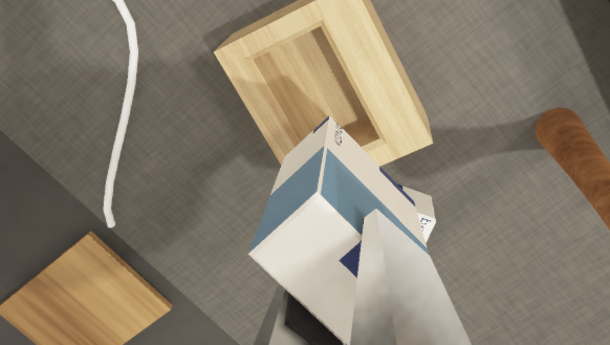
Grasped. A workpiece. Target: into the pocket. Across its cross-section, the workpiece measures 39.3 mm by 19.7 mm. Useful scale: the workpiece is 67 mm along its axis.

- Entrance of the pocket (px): [317, 101]
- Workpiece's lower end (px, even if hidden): [349, 178]
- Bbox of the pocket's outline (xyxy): [251, 27, 380, 169]
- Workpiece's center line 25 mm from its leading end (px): [349, 209]
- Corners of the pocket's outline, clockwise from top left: [251, 61], [320, 27], [380, 140], [314, 169]
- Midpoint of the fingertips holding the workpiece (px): [352, 266]
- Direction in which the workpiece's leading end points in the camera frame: [0.00, -0.21, 0.98]
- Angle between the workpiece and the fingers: 12.3°
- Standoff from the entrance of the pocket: 25.3 mm
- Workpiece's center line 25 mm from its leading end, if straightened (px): [346, 220]
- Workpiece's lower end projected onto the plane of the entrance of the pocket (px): [353, 145]
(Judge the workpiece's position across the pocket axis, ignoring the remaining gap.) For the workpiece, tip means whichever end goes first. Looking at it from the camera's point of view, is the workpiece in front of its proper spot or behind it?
behind
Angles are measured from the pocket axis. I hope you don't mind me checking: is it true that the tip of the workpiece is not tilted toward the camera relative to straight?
Yes
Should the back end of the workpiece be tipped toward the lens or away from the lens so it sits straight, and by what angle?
Away from the lens, 8.1°
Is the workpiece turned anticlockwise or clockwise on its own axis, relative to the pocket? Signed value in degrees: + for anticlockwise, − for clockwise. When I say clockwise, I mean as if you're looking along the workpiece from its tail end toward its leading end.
16.8
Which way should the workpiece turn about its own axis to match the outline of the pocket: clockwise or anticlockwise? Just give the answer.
Clockwise
